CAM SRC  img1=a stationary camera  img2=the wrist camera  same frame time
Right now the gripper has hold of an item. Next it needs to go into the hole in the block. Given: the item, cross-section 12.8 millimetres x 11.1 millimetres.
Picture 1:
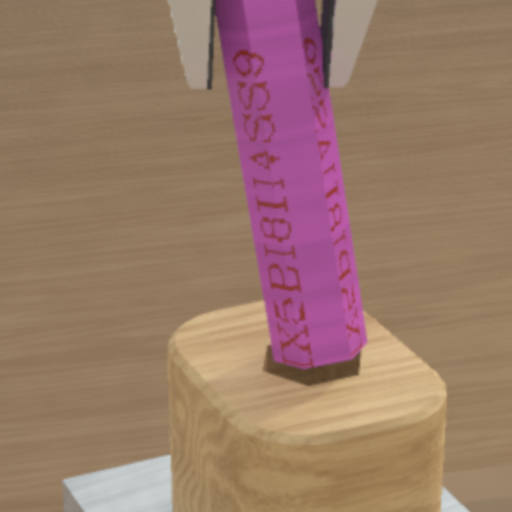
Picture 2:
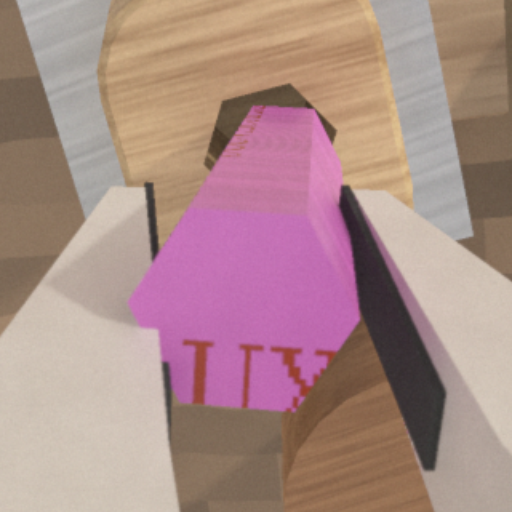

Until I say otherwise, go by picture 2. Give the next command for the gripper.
Swing the item's back end 4.0° right and 12.5° to the far side, pivoting on its tip. Roll it 16.9° counterclockwise, as seen from its back end. Move the item 0.07 cm left and 0.10 cm to the near side. Then slide it straight in.
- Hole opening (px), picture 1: (312, 360)
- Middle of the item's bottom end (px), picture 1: (320, 351)
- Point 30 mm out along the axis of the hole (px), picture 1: (315, 151)
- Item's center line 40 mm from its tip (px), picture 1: (273, 57)
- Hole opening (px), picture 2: (270, 147)
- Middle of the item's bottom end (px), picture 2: (280, 158)
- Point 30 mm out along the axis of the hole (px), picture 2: (299, 256)
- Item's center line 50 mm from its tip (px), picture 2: (255, 257)
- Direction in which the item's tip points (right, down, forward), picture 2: [0.12, -0.17, 0.98]
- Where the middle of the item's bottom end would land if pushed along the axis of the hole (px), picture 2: (279, 154)
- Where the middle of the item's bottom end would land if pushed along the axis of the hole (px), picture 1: (320, 362)
